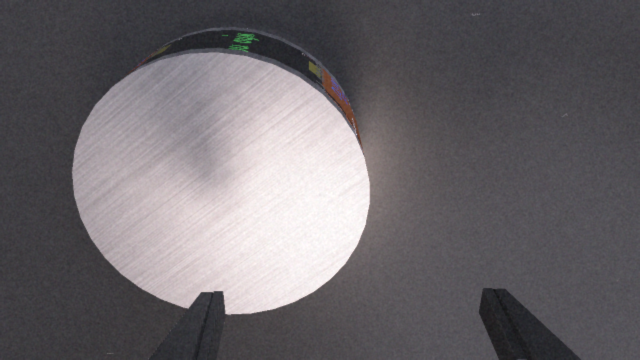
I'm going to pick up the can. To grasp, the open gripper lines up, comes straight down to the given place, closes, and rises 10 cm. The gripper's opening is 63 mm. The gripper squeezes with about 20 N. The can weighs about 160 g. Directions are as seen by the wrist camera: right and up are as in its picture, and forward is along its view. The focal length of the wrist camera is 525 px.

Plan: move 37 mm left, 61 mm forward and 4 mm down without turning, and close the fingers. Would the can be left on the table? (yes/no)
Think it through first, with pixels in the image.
Open fingertips: (153, 273) and (326, 271)
Their height above the table: 13 mm
Way in: clear.
The fingers overlap it by 22 mm from their tips.
They meet a corner or a slope.
That's too steep for friction to hold.
Answer: yes
